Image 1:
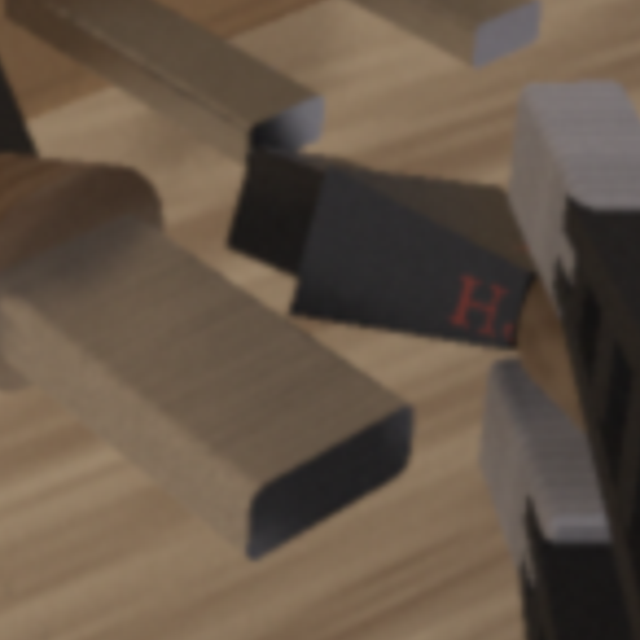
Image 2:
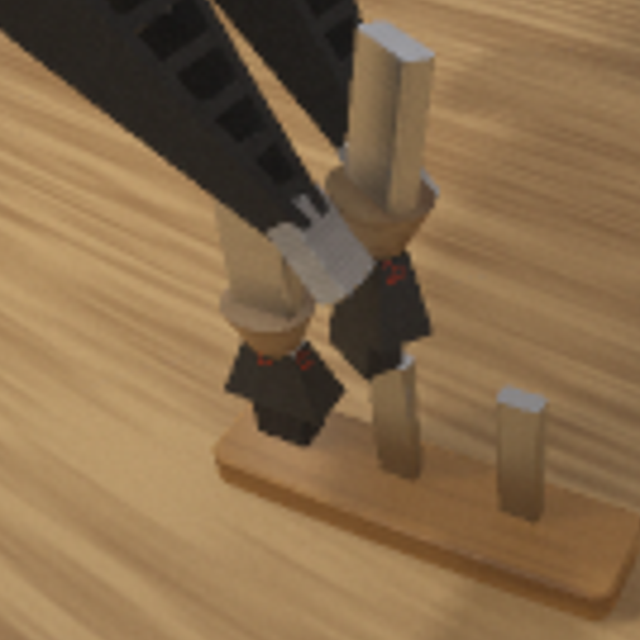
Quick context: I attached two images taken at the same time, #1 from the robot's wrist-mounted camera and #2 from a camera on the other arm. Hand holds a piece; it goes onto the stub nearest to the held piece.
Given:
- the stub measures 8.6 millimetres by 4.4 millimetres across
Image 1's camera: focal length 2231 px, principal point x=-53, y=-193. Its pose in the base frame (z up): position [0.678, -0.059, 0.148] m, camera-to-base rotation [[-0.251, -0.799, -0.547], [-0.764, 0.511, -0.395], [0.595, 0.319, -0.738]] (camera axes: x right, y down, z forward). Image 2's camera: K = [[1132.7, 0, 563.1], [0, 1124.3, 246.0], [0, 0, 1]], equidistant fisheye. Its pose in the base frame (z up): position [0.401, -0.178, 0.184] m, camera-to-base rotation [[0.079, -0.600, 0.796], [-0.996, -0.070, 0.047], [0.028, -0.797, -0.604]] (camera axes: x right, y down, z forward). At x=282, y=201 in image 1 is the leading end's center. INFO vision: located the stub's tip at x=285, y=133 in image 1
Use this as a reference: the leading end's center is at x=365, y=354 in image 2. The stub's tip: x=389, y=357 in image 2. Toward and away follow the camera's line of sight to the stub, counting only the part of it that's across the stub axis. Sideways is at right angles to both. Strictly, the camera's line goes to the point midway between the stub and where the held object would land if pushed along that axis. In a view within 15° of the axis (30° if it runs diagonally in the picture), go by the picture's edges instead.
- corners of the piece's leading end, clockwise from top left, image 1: x=249, y=144, x=341, y=156, x=314, y=255, x=221, y=248
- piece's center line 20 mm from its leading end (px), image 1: x=495, y=286
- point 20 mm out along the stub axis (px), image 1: x=476, y=248
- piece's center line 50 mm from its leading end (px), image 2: x=387, y=114
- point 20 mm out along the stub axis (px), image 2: x=381, y=274
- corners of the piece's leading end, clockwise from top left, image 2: x=327, y=342, x=365, y=329, x=403, y=366, x=365, y=381
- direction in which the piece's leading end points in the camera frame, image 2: [-0.17, 0.82, 0.54]
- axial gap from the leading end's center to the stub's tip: 2.8 mm
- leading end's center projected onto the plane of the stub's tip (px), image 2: x=366, y=365
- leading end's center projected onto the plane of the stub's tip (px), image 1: x=258, y=185

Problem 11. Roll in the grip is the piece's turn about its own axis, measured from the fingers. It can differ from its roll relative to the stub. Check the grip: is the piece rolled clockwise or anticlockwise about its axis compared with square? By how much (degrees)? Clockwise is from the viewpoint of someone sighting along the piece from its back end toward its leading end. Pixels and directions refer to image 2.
clockwise, 27°

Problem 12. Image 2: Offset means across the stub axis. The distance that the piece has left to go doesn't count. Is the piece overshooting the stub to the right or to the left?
left

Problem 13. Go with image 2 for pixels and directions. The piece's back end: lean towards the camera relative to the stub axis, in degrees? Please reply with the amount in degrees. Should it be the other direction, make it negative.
-2

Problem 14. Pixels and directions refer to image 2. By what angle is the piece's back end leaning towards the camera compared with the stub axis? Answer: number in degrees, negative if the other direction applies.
-2

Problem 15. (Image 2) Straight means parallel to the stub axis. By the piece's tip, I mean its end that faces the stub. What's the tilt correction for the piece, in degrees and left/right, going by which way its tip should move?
9° right

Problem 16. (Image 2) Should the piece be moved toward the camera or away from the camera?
away from the camera

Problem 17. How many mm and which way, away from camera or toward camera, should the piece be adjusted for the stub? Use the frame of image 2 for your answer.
1.7 mm away from the camera.

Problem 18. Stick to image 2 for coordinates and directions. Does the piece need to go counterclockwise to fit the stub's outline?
Yes

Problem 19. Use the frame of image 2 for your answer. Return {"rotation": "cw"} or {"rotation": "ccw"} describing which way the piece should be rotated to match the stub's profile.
{"rotation": "ccw"}
